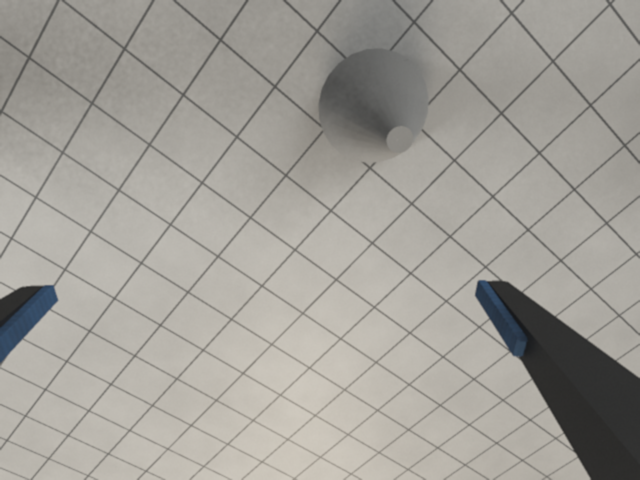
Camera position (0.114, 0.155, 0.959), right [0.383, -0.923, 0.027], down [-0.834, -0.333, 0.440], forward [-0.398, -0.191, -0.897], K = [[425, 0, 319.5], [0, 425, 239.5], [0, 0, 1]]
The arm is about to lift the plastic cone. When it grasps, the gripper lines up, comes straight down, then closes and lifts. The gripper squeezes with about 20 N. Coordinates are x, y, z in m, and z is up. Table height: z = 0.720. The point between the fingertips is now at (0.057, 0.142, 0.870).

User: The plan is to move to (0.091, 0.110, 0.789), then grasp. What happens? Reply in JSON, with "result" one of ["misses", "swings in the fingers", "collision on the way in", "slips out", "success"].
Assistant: {"result": "success"}

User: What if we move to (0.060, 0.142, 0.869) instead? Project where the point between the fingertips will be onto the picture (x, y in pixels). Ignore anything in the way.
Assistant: (273, 277)

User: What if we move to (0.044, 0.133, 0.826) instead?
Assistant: (290, 259)

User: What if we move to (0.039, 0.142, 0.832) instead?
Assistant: (259, 271)

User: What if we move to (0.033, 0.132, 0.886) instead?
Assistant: (271, 417)

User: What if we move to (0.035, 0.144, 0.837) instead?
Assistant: (250, 285)

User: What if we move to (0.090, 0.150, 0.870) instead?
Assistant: (282, 158)

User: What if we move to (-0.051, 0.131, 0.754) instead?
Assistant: (242, 332)
